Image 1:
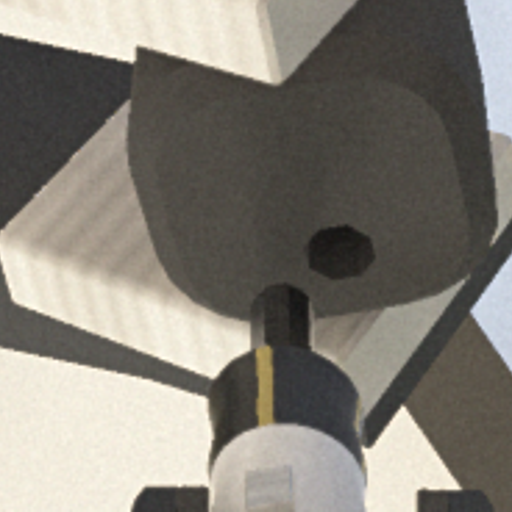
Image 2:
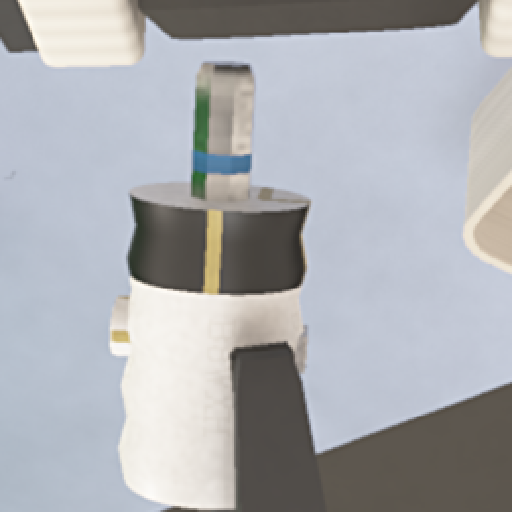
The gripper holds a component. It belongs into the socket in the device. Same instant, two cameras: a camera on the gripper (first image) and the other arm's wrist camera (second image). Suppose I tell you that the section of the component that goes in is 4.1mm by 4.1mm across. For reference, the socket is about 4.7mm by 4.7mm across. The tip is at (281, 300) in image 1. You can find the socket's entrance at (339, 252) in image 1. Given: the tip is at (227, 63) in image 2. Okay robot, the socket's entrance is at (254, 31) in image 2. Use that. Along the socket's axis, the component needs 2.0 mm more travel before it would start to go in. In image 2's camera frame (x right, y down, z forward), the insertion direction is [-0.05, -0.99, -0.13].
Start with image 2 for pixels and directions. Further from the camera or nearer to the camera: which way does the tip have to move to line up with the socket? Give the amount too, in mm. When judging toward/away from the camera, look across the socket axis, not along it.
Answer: Further, 4.3 mm
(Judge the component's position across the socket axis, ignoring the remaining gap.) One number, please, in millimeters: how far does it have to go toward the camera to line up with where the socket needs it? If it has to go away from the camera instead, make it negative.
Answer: -4.3 mm
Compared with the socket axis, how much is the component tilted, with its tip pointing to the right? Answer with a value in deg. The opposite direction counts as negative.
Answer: +6
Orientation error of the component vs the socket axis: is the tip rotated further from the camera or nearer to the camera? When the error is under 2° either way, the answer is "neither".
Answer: neither
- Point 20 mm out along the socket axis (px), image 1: (345, 470)
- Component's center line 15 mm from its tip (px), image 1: (288, 480)
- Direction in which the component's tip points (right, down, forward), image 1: [-0.03, -0.54, 0.84]
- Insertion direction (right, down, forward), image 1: [0.01, -0.45, 0.89]
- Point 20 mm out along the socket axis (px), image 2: (269, 294)
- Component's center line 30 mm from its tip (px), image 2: (207, 465)
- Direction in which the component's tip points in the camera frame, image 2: [0.06, -0.99, -0.14]
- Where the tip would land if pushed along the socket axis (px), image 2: (225, 35)
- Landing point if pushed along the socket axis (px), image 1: (281, 280)
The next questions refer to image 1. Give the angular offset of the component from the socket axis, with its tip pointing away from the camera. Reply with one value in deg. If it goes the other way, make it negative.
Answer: -6
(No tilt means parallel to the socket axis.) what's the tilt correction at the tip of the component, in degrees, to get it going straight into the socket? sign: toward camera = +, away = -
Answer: -6°
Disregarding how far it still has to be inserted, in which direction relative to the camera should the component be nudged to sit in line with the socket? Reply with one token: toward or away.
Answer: toward
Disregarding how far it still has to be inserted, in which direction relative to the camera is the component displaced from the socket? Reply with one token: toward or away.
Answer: away
